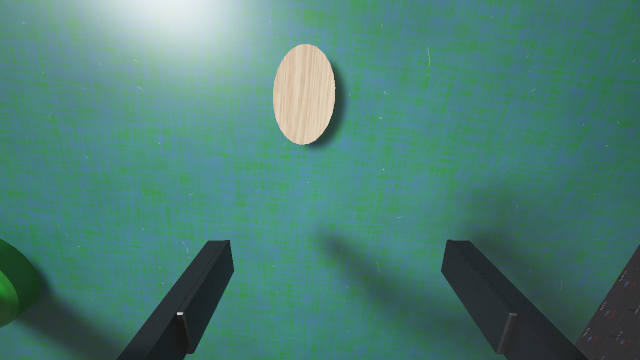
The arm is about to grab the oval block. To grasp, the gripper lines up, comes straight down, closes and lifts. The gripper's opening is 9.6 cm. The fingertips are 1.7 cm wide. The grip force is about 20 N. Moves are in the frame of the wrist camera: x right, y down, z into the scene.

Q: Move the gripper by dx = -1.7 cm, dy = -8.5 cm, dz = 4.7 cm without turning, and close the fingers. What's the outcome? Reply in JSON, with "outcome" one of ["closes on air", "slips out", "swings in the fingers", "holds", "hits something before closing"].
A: {"outcome": "holds"}

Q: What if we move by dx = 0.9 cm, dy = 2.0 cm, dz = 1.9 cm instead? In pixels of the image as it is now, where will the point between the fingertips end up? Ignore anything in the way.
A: [352, 281]

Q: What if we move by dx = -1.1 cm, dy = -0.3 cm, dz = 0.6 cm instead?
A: [314, 245]

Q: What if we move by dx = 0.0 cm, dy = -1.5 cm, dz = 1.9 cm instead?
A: [334, 216]

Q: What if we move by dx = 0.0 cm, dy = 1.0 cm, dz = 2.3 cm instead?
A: [334, 260]
